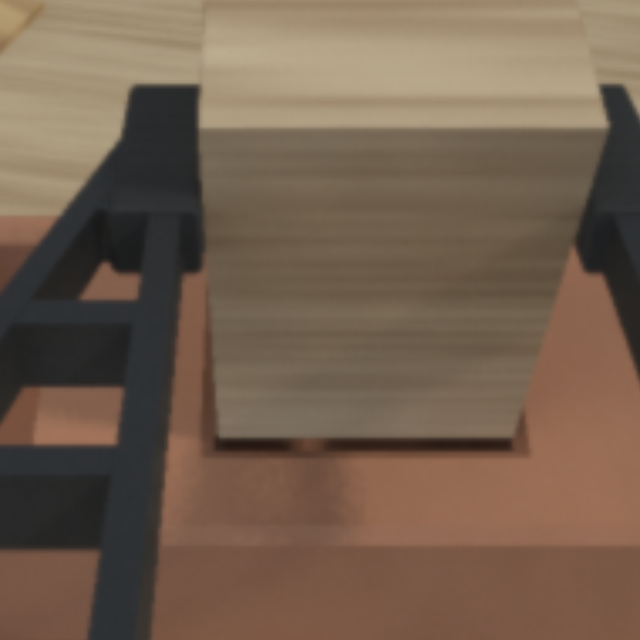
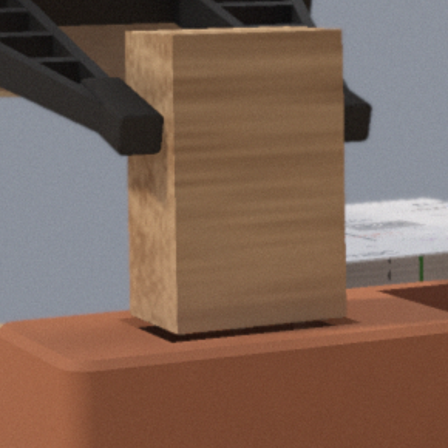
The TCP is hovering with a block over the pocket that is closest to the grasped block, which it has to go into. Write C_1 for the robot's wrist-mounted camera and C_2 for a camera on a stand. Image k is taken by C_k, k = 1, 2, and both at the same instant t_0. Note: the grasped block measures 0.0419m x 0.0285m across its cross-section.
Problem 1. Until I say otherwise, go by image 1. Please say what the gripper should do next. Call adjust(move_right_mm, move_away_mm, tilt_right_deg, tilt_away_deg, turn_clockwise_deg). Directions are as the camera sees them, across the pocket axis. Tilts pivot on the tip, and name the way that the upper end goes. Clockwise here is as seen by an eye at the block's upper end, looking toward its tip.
adjust(-0.1, 0.1, 0, 0, 0)
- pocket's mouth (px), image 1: (359, 355)
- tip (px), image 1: (360, 351)
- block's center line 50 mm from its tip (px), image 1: (383, 128)
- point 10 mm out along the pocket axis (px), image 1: (363, 318)
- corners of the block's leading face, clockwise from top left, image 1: (223, 273), (489, 273), (513, 438), (218, 438)
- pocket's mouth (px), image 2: (238, 321)
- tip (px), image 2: (237, 316)
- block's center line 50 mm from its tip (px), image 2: (233, 100)
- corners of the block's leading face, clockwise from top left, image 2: (130, 315), (292, 299), (346, 317), (177, 335)
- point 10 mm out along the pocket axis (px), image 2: (237, 277)
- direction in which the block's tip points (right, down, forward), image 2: [0.02, 1.00, 0.03]
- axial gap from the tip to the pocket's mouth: 1 mm
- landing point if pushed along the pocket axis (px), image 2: (237, 321)
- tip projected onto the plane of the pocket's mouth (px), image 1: (360, 355)
